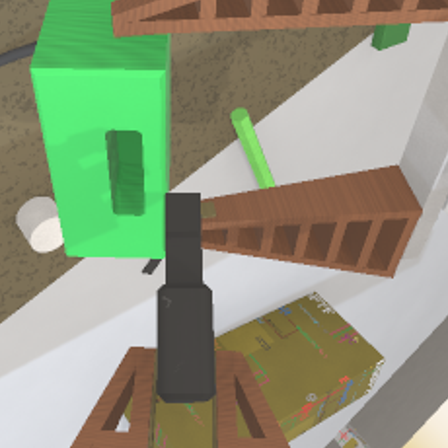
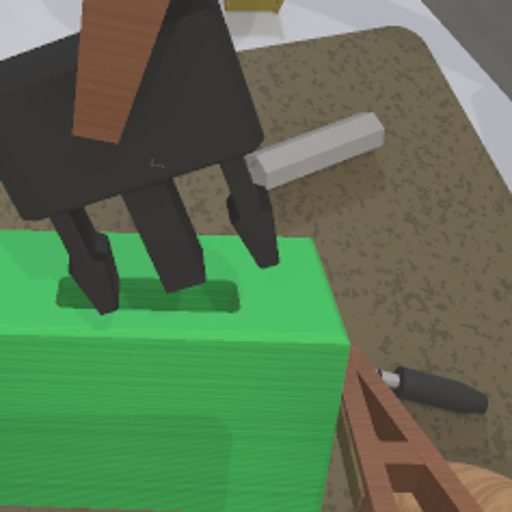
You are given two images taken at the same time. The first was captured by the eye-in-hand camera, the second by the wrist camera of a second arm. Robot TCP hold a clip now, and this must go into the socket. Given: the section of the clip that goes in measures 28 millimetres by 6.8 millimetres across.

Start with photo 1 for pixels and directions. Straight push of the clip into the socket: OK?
No. Swing the clip's back end 3 degrees left and 22 degrees towards the camera, pivoting on its leading end. Shift the clip 12.5 mm left and 5.7 mm away from the camera. Then slide it straight in.
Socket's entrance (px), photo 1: [126, 175]
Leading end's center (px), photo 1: [181, 211]
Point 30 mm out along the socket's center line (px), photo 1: [114, 291]
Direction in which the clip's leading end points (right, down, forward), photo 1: [-0.01, -0.92, 0.40]
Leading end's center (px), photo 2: [186, 273]
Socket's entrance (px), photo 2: [147, 293]
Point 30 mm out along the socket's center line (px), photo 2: [152, 125]
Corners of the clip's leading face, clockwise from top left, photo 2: [101, 282], [271, 232], [280, 264], [99, 316]
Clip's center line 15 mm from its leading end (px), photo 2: [147, 186]
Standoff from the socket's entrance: 14.0 mm
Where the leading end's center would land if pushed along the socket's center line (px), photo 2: [182, 352]
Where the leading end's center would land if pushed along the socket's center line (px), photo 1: [182, 162]

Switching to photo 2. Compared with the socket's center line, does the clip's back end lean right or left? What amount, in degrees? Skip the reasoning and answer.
22 degrees left

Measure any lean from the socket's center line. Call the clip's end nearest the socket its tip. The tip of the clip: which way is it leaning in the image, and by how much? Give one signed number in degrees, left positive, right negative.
-22°
